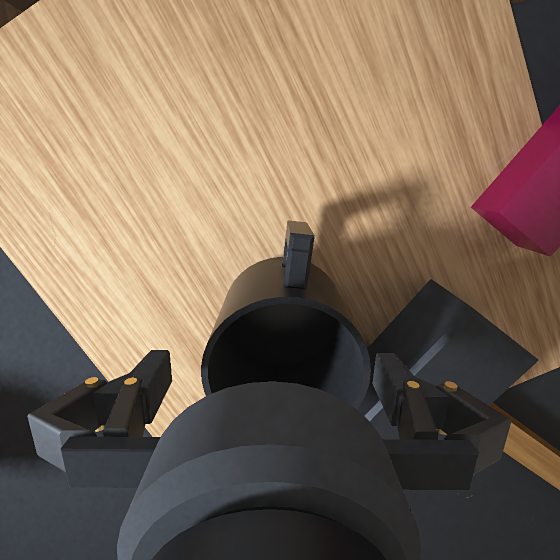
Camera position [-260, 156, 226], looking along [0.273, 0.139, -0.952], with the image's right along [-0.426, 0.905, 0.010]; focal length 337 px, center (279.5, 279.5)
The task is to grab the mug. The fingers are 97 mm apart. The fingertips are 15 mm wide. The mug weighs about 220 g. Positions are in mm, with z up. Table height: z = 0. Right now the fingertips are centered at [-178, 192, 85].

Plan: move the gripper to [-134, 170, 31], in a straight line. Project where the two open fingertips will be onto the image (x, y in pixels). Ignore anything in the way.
[140, 361] and [288, 363]

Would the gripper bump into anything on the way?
Yes

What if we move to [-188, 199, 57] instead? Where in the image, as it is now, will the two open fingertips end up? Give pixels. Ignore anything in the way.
[202, 329] and [378, 332]

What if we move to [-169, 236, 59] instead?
[250, 381] and [418, 383]

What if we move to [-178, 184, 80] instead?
[158, 354] and [356, 357]

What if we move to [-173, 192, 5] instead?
[202, 309] and [339, 311]

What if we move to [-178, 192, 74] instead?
[177, 354] and [368, 357]

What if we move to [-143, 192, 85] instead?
[147, 421] and [339, 423]

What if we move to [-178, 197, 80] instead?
[182, 363] and [378, 366]

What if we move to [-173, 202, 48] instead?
[202, 345] and [366, 347]
